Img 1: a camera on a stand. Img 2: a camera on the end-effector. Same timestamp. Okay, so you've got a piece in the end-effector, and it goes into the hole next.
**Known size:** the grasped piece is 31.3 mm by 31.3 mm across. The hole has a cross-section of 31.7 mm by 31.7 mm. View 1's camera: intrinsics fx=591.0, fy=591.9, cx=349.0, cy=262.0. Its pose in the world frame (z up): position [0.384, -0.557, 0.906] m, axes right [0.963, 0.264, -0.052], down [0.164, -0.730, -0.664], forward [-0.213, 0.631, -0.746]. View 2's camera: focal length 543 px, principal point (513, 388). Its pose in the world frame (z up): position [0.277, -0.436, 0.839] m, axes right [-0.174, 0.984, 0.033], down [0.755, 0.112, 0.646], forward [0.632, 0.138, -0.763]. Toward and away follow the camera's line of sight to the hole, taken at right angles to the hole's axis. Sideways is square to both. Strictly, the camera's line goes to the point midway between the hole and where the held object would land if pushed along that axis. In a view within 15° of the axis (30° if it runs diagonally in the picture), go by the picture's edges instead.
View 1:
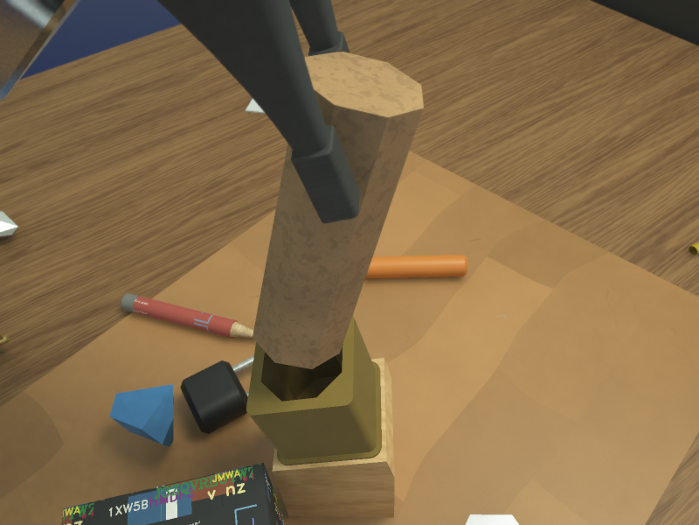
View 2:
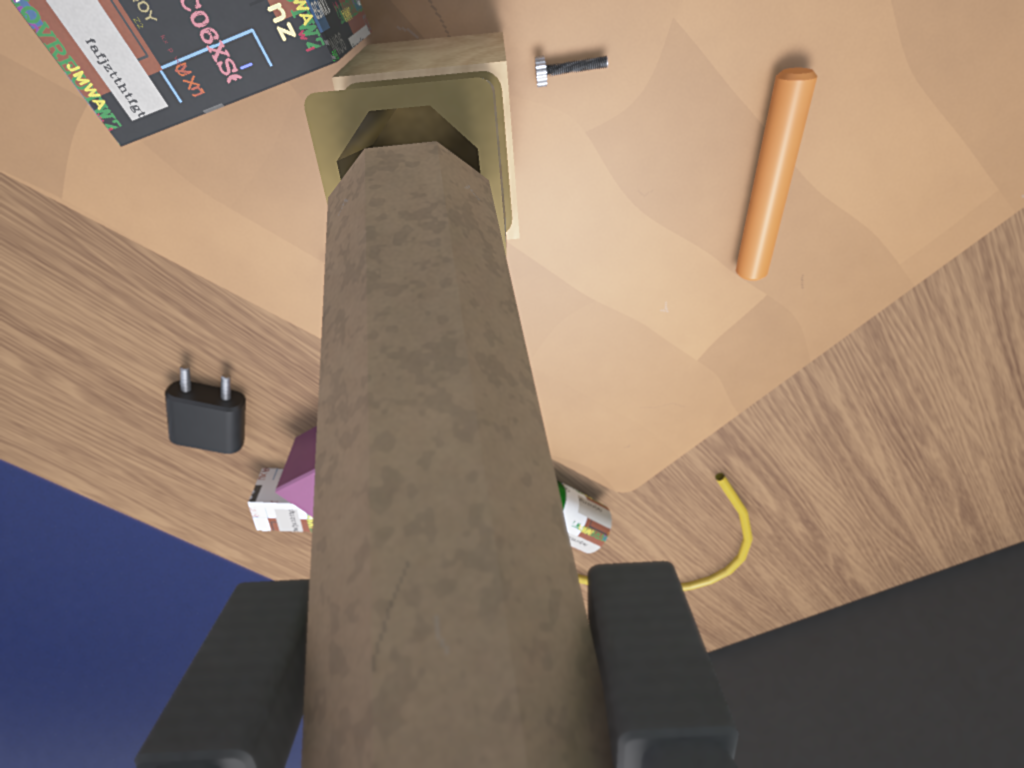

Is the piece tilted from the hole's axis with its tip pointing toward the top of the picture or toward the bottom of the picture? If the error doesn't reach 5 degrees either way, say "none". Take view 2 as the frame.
Up
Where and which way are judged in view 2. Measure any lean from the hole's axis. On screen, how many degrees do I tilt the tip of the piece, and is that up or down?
26°, down
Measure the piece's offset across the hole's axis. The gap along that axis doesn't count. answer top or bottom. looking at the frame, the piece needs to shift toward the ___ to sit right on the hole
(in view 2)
top
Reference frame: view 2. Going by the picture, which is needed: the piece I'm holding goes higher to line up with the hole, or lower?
higher
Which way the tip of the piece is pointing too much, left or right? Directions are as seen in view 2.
It points too much to the left.
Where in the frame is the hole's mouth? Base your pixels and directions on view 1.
(302, 361)
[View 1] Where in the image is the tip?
(298, 331)
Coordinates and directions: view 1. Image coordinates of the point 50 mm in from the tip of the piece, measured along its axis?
(325, 225)
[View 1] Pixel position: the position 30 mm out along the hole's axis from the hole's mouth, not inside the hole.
(275, 315)
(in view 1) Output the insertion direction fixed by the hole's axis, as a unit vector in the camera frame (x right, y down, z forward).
[0.24, 0.65, 0.72]
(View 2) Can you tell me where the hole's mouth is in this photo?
(412, 186)
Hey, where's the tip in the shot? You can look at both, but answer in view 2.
(414, 216)
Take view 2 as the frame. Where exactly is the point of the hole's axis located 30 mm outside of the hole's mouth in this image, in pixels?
(387, 213)
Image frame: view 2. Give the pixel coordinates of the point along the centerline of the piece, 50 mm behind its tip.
(434, 424)
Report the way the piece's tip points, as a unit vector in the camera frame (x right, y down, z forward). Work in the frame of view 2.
[-0.16, -0.82, 0.56]
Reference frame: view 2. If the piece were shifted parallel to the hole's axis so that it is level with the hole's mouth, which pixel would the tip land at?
(424, 201)
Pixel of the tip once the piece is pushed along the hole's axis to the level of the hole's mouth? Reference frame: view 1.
(311, 355)
